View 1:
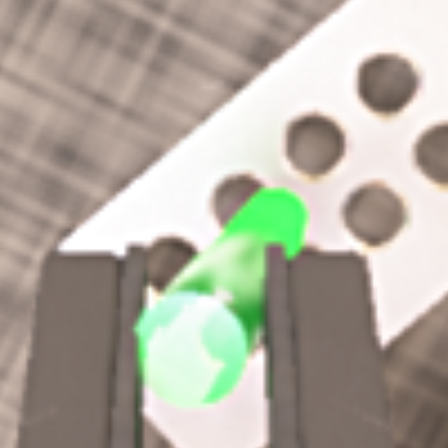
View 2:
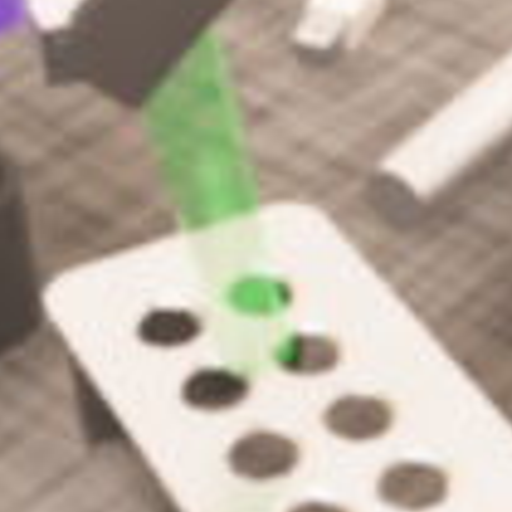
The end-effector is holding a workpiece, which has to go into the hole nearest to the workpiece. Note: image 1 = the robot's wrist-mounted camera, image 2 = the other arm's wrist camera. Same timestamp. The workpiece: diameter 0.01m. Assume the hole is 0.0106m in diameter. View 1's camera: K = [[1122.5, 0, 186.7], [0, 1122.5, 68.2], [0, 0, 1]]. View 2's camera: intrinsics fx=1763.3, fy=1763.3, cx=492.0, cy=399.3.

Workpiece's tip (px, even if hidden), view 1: [277, 218]
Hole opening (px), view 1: [243, 207]
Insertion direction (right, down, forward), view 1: [-0.03, -0.10, 0.99]
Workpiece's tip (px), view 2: [255, 352]
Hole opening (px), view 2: [263, 450]
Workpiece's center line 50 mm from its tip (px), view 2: [188, 104]
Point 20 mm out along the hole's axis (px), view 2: [259, 349]
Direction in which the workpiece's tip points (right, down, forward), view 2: [0.05, 0.56, 0.82]
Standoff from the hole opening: 15.5 mm
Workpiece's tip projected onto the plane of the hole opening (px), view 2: [258, 429]
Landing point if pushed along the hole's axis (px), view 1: [267, 197]
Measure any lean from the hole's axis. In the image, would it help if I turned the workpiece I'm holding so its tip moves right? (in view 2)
No
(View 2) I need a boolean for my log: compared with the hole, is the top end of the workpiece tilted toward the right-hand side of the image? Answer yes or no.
no
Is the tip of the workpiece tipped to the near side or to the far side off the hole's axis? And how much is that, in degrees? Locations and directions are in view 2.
Far side, 10°
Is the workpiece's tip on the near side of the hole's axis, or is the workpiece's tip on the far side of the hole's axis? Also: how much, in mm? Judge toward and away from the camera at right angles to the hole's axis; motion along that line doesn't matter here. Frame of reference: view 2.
Far side, 4.3 mm
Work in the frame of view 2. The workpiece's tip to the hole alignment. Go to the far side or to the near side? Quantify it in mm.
Near side, 4.3 mm
